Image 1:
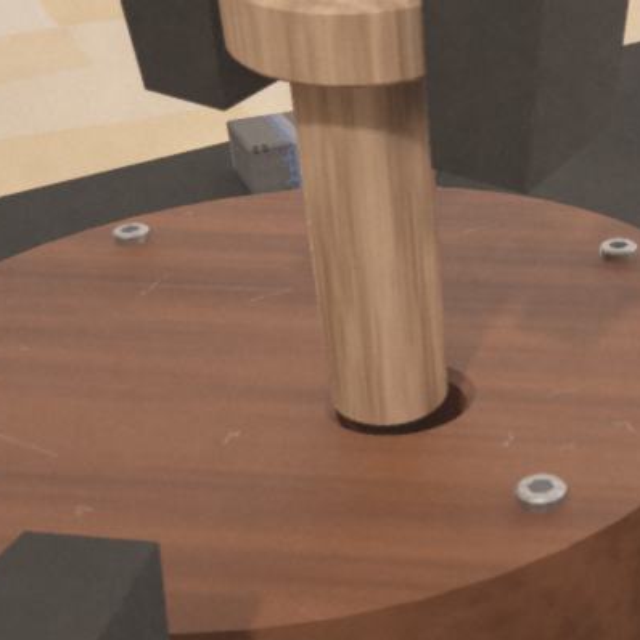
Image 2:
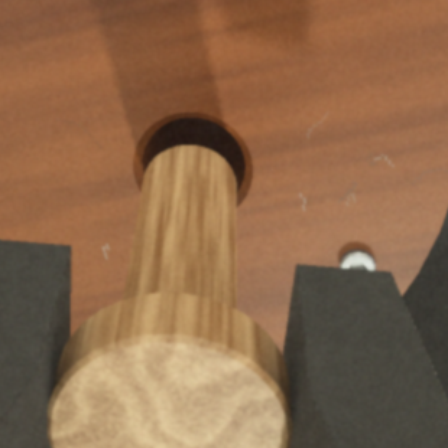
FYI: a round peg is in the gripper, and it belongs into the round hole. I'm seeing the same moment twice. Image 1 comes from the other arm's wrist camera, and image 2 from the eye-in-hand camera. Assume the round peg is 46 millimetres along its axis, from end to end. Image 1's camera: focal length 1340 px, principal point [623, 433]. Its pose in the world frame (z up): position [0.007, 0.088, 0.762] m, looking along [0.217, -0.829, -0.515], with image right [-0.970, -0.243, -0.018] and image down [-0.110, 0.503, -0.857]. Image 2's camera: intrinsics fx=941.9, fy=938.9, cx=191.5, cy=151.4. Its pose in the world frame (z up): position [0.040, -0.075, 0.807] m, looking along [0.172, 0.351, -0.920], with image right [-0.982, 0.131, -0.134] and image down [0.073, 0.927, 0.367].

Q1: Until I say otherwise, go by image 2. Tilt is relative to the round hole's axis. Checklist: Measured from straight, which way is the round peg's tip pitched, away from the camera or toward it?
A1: The tip is pitched 4° toward the camera.
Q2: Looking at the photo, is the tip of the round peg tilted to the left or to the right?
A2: To the left.
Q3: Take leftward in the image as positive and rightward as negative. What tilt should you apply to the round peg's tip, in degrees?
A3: -7°
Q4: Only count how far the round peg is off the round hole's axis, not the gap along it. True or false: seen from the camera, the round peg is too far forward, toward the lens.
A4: False
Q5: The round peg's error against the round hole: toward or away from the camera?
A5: Away
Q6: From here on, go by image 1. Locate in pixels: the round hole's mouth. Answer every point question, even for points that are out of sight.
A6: [400, 397]
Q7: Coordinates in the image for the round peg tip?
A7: [388, 389]
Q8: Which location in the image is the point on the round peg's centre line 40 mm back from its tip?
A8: [354, 23]
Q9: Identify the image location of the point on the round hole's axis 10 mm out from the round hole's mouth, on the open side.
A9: [390, 313]
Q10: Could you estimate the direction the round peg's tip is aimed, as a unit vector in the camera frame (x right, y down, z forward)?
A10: [-0.03, 0.78, 0.62]
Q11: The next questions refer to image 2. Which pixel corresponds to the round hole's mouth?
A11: [192, 169]
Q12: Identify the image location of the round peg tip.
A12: [189, 186]
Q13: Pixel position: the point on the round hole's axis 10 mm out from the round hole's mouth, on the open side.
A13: [181, 199]
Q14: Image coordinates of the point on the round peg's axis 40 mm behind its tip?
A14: [172, 392]
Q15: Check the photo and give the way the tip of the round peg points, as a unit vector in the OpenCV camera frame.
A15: [0.04, -0.46, 0.89]
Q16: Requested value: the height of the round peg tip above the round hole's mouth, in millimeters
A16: 2 mm
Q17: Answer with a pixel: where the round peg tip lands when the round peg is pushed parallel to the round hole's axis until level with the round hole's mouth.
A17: [191, 181]
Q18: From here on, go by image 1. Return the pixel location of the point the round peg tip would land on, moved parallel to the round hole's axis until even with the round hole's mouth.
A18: [390, 404]
